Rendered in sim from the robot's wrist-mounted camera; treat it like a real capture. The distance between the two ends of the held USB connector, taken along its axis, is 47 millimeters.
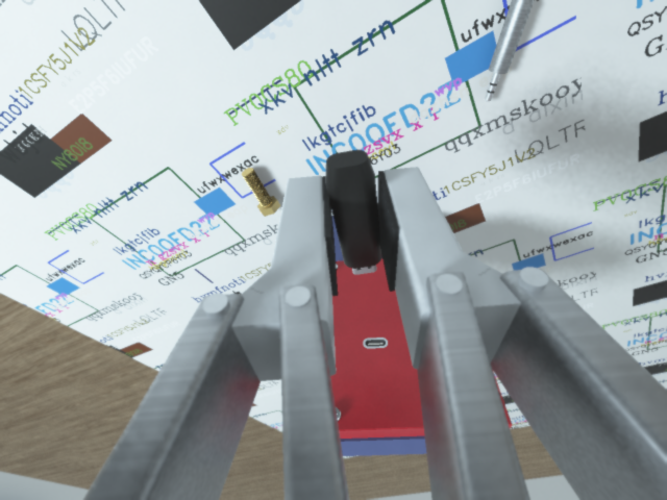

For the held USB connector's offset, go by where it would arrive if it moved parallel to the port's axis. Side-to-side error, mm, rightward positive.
-4.0 mm
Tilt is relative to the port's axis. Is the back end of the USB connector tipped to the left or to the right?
left
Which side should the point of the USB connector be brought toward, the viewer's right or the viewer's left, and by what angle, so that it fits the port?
The viewer's left, 4°
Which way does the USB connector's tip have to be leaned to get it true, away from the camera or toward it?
Toward
